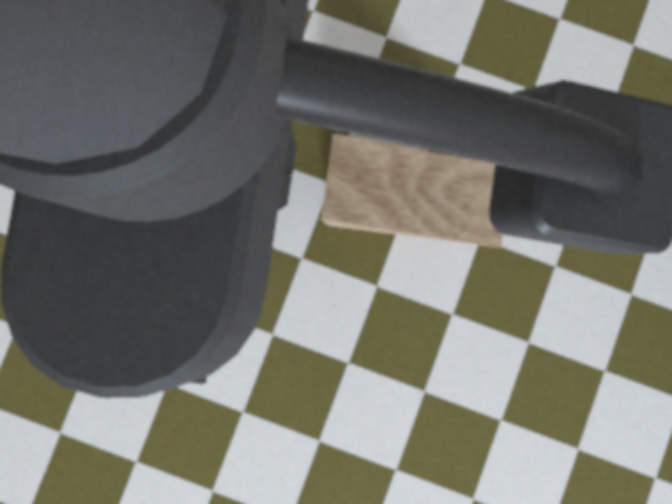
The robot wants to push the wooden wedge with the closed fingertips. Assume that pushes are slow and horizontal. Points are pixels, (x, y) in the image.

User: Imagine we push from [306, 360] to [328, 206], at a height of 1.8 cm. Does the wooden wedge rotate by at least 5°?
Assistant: Yes.
